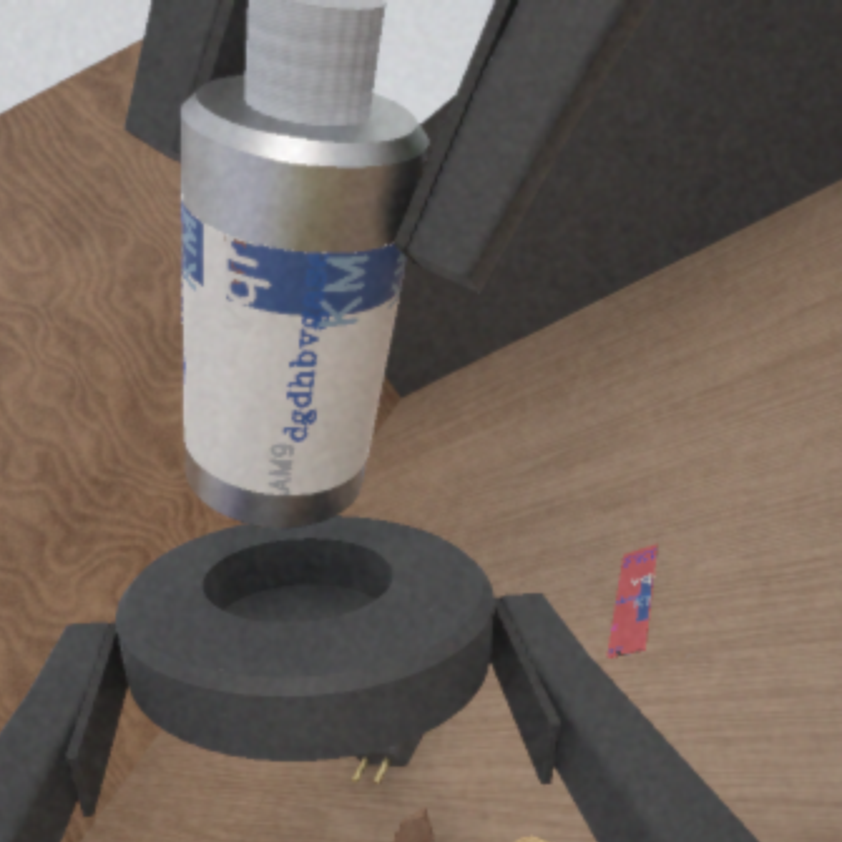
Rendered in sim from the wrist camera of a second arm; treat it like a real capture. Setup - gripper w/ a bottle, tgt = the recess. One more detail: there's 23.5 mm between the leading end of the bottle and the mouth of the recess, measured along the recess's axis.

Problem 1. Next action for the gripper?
Tilt the bottle's back end 8 deg left and 19 deg away from the camera, pivoting on its leading end. Shift the bottle 3.3 mm right and 4.8 mm away from the camera. Then push it straight in.
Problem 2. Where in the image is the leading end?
(273, 477)
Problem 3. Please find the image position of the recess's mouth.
(297, 575)
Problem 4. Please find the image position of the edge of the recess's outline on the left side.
(202, 583)
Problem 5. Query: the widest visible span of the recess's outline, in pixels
191
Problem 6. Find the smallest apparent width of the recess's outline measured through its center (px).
83
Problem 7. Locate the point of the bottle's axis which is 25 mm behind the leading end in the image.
(284, 357)
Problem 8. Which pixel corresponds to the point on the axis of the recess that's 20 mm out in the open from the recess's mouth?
(291, 485)
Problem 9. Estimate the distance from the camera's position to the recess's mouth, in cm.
16.3 cm
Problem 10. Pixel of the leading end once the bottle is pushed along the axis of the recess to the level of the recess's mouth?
(282, 587)
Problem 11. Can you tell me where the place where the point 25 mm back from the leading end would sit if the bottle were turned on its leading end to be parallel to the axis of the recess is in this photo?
(262, 341)
